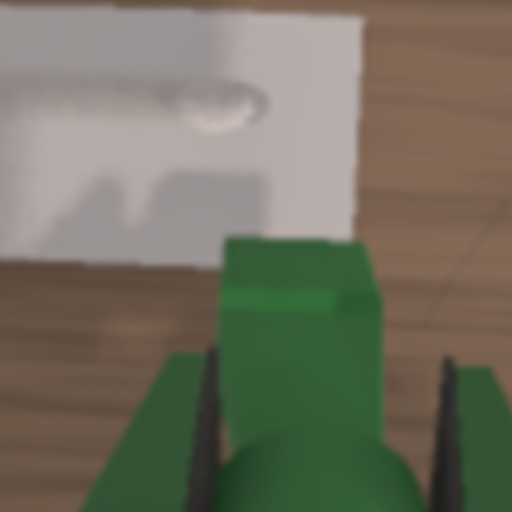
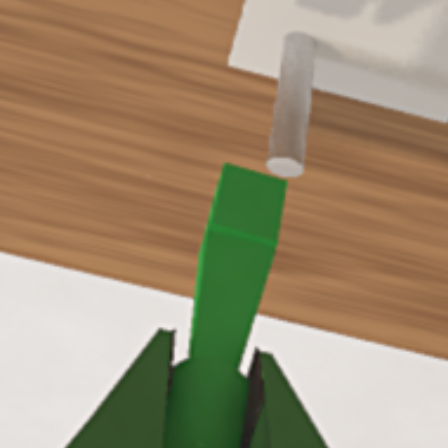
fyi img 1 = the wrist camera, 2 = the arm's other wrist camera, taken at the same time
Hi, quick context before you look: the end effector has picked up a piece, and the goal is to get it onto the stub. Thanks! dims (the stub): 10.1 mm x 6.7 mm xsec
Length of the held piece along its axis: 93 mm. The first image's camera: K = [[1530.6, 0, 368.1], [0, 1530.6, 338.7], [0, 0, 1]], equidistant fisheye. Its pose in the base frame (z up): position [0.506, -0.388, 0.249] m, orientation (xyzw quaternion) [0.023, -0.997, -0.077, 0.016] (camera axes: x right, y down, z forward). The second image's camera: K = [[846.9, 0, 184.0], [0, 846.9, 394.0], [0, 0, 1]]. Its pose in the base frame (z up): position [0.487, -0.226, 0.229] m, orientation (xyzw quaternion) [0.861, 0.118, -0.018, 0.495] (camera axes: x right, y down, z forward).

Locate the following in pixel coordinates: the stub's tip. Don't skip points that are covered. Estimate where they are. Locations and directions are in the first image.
[214, 104]

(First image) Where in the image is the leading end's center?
[292, 290]

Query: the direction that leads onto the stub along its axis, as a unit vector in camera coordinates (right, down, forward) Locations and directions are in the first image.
[-0.03, -0.15, 0.99]

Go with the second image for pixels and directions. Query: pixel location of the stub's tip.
[284, 167]

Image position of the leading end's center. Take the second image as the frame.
[249, 190]

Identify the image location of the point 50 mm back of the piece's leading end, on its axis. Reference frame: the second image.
[216, 348]

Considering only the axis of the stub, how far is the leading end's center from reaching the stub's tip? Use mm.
30.6 mm

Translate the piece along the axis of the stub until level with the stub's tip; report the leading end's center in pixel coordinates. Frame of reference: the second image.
[263, 101]

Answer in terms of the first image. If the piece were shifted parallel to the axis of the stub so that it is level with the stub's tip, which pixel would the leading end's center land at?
[298, 260]

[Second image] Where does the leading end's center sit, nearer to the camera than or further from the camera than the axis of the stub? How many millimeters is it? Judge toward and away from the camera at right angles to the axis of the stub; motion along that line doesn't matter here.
nearer, 20.9 mm

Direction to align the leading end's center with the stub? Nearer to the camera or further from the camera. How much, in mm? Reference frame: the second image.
further, 20.9 mm

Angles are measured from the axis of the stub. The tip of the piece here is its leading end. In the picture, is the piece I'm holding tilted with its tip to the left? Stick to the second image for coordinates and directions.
No

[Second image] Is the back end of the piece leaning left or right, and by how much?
Left, 1.7°

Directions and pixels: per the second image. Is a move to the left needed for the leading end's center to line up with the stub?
no

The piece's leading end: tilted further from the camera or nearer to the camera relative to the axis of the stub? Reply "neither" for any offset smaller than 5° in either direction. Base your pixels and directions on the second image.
further

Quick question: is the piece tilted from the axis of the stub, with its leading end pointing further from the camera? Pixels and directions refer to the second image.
yes

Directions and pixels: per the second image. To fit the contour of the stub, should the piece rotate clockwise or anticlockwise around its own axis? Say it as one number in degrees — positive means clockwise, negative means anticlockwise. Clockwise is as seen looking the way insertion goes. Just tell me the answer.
0.0

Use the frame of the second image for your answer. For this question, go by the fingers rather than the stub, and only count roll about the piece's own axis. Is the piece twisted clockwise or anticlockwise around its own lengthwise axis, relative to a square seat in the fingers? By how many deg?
clockwise, 0.3°

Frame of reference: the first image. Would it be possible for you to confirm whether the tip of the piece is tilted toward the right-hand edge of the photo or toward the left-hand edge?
It is tilted toward the left-hand edge.

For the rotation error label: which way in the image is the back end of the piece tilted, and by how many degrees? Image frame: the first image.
Right, 2.7°

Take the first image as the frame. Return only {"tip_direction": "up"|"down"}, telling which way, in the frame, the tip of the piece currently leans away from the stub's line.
{"tip_direction": "up"}
